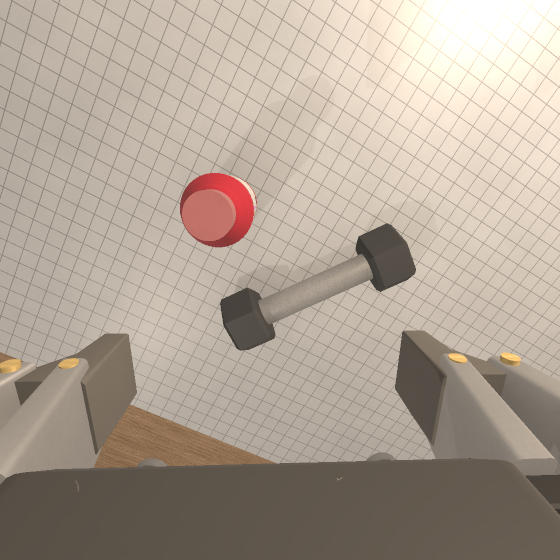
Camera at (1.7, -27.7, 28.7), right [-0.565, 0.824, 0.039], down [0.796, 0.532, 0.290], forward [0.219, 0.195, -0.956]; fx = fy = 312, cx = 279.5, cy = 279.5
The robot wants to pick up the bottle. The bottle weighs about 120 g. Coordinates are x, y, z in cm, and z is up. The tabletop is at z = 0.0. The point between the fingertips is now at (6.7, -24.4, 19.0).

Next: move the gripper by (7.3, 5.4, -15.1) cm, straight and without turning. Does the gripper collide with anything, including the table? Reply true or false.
false

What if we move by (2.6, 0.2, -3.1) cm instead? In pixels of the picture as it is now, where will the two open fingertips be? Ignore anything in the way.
(138, 371) and (339, 368)

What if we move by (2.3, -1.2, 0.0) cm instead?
(72, 396) and (333, 391)

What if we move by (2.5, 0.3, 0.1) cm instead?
(107, 420) and (361, 415)

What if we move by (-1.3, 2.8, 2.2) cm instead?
(211, 419) and (523, 413)

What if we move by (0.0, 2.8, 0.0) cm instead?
(203, 401) and (454, 397)

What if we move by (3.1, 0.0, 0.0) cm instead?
(94, 426) and (346, 420)

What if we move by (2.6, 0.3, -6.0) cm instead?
(161, 342) and (330, 340)
